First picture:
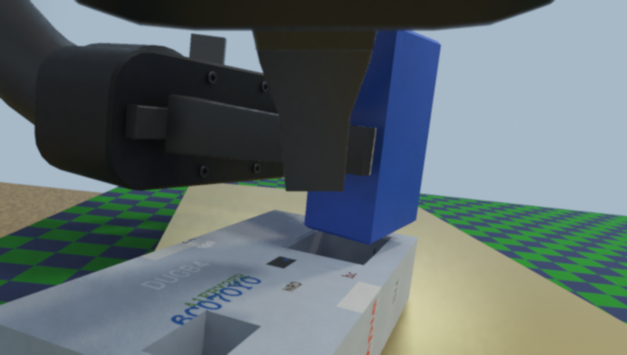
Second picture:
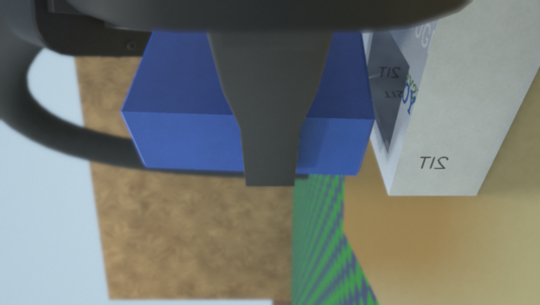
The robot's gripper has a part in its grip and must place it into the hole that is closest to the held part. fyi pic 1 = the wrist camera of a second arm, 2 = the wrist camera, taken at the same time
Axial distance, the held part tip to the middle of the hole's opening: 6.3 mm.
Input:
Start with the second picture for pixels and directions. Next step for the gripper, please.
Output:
Swing the part's rear end 3° toward the camera, pivoting on its tip. Turn it 12° counterclockwise, as seen from its rear end. Move the part 8.1 mm up in the image and 1.7 mm away from the camera. Then push it straight in.
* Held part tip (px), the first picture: (363, 225)
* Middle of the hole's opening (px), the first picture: (341, 241)
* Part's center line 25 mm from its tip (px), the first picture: (371, 159)
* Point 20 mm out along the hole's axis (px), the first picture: (347, 188)
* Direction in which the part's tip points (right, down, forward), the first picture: [-0.10, 0.98, 0.19]
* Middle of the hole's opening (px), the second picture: (380, 75)
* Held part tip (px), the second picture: (361, 100)
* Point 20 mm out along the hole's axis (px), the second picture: (318, 75)
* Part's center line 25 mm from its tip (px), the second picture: (283, 98)
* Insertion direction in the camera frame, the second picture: [1.00, 0.00, 0.00]
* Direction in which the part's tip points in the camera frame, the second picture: [1.00, 0.04, -0.05]
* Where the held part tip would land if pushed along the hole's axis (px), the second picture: (380, 100)
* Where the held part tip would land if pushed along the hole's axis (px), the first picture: (360, 241)
